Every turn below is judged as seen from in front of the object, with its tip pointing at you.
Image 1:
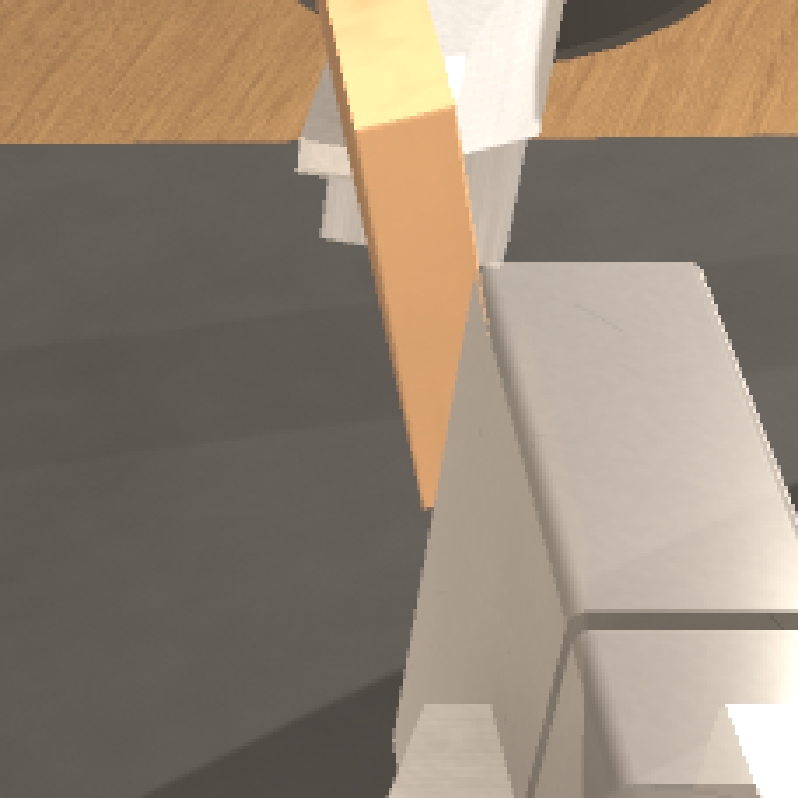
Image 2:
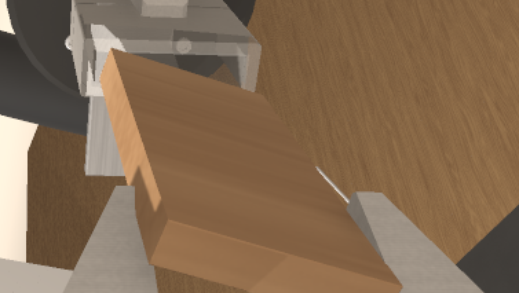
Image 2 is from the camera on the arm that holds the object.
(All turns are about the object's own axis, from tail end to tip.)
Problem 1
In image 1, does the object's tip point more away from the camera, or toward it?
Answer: toward
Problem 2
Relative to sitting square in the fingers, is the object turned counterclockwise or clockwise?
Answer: counterclockwise
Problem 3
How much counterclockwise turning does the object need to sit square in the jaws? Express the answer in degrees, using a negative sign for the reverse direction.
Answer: -16
